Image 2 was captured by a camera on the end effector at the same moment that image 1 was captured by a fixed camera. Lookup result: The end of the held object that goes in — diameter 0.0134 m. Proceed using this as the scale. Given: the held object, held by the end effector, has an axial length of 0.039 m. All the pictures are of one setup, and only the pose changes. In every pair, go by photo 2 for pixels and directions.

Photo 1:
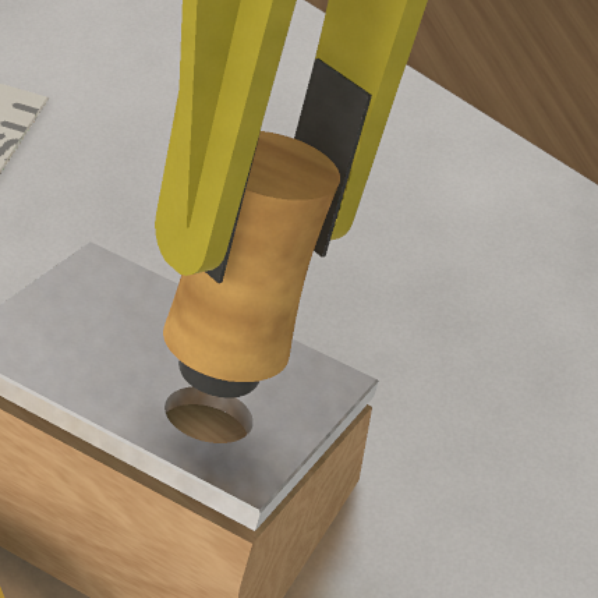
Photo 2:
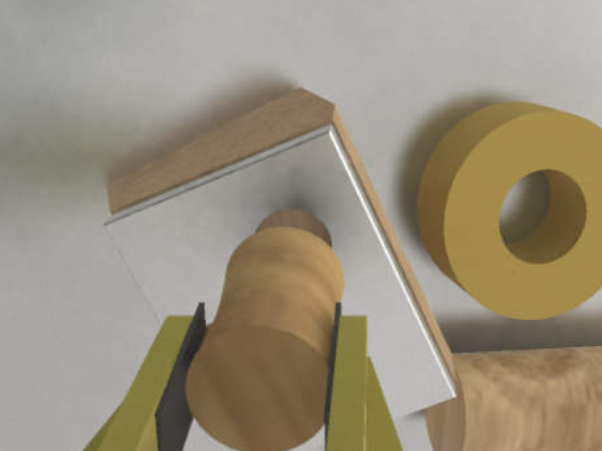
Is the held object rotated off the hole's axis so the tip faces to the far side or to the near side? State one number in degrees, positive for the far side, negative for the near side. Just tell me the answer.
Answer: 0
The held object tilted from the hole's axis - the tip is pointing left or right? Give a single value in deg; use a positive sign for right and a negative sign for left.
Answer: 0
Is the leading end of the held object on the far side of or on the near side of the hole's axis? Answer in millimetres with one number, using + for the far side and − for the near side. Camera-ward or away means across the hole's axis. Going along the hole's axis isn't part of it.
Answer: 0.1
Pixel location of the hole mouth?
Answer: [292, 245]
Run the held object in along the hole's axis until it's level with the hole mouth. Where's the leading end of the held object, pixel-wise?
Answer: [292, 246]
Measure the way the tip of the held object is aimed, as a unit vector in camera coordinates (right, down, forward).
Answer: [0.00, -0.30, 0.95]
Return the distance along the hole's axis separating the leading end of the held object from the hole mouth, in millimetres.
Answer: 8.3 mm

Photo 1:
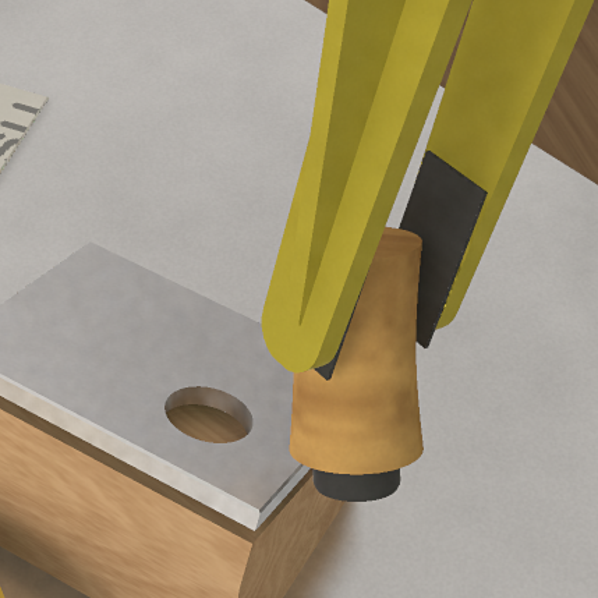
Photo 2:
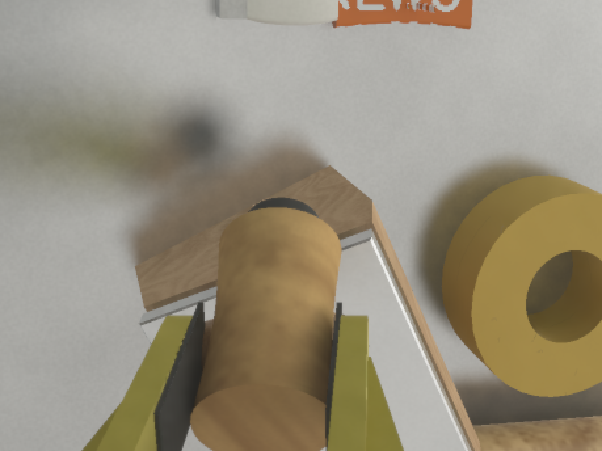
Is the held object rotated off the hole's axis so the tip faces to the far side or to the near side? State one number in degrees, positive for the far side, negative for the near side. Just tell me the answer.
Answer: -21
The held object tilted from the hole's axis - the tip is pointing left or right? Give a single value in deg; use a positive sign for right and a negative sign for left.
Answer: -3
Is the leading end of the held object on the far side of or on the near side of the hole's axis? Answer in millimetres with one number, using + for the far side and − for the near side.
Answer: -25.6
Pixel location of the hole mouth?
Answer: [329, 346]
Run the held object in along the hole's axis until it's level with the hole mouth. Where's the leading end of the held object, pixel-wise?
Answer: [284, 215]
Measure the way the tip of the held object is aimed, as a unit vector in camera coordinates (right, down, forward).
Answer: [-0.02, -0.65, 0.76]
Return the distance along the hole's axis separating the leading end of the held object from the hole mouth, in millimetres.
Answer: 3.3 mm

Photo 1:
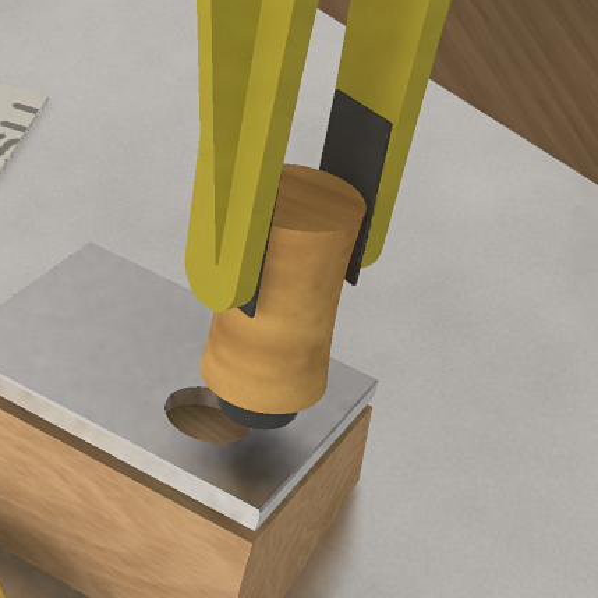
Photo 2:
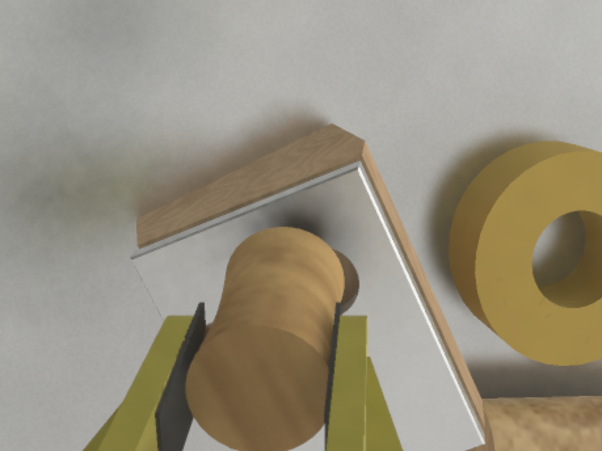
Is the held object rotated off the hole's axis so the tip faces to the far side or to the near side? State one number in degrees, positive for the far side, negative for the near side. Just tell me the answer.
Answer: -2
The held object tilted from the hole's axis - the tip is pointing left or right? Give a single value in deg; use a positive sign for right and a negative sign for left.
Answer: -3
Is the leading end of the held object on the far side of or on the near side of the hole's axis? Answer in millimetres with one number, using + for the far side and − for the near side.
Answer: -3.5
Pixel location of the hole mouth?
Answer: [319, 283]
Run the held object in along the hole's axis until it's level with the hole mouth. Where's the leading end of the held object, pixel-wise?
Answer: [291, 256]
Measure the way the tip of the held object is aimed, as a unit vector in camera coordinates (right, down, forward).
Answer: [0.00, -0.30, 0.95]
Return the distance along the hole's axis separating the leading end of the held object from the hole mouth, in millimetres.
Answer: 4.1 mm

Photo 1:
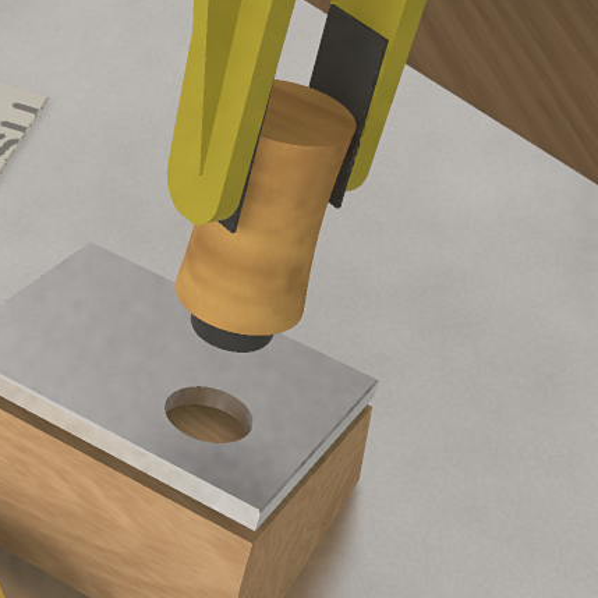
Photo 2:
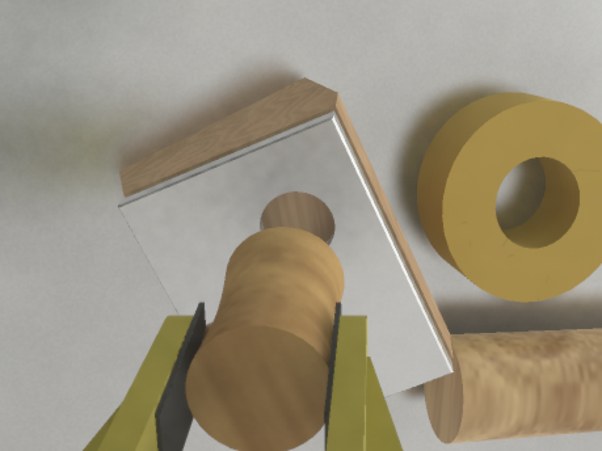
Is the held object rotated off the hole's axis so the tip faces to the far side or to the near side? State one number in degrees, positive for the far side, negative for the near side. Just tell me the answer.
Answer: 0
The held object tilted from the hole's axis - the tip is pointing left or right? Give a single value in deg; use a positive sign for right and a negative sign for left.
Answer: 0
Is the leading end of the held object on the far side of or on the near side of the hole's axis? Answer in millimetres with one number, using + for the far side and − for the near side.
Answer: 0.0
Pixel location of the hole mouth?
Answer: [297, 226]
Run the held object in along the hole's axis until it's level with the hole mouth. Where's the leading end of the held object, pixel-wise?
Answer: [297, 226]
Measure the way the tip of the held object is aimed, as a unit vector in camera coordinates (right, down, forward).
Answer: [0.00, -0.30, 0.95]
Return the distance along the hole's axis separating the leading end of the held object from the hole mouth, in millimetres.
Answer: 17.3 mm
